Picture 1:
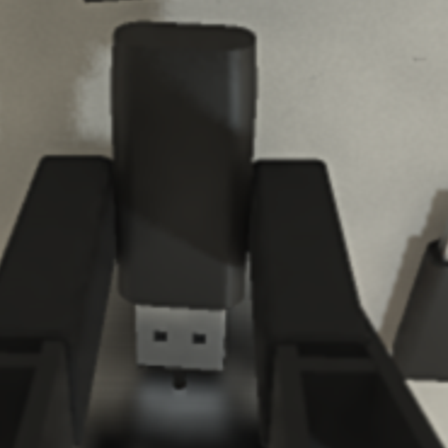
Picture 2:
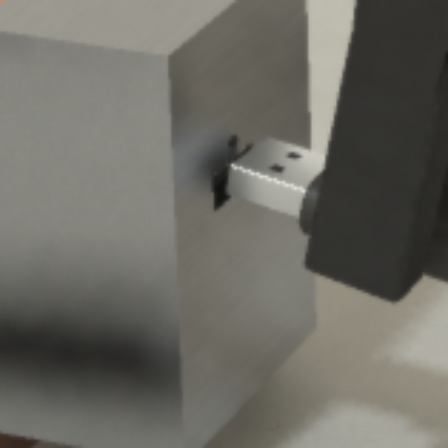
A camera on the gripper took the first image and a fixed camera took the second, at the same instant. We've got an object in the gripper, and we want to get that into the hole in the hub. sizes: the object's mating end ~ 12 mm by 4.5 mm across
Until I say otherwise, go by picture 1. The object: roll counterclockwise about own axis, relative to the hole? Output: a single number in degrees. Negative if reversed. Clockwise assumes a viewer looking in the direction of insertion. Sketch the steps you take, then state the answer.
Across its leading end, its midline runs from (138, 354) to (223, 360)
Matched to the hole, that would run from (138, 356) to (223, 358)
So it's rolled about 4° clockwise
Answer: -4
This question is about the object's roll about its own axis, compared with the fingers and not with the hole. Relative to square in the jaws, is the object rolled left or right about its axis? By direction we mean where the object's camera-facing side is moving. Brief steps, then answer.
Across its leading end, its midline runs from (138, 354) to (223, 360)
Square in the fingers, that would run from (138, 356) to (223, 358)
So it's rolled about 4° left
Answer: left
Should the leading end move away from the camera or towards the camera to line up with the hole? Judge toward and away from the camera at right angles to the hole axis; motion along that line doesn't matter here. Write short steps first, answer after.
Picture 1: leading end at (180, 357), hole at (180, 353)
Picture 2: leading end at (245, 164), hole at (233, 177)
Let g be the gap along the axis, d the offset away from picture 1's camera, and s the offset to the right in picture 1
s ≈ 0.0 mm
In picture 1 it looks -0.6 mm out along the axis: 0.62 g + 0.79 d = -0.6
In picture 2 it looks 1.4 mm out along the axis: 0.91 g + 0.2 d - 0.35 s = 1.4
Solving: g = 2.1 mm, d = -2.4 mm
Answer: away
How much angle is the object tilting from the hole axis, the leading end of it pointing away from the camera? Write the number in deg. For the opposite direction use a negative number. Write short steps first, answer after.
Leading end at (180, 357)
30 mm back along its center line: (183, 174)
If it were straight, that would be at (178, 199)
The difference has a component of 28.3 px away from the camera
At about 5.46 px/mm, that's 28.3 / 5.46 = 5.2 mm
Its tail end leans asin(5.2 / 30) = 10° that way, so its leading end points towards the camera
Answer: -10
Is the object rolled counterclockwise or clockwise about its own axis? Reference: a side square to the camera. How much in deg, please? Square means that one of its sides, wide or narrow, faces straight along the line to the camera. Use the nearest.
5° clockwise
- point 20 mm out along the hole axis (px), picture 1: (179, 257)
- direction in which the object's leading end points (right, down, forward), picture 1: [-0.03, 0.83, 0.55]
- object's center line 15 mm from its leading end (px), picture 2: (344, 197)
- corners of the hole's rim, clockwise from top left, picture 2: (212, 178), (252, 142), (253, 176), (213, 213)
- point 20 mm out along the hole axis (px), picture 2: (366, 198)
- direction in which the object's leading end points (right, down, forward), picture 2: [-0.93, -0.28, 0.25]
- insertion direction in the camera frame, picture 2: [-0.95, -0.11, 0.30]
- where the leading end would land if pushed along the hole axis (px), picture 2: (232, 162)
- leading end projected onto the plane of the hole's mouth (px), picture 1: (181, 366)
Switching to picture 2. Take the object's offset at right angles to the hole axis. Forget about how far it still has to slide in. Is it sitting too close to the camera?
Yes
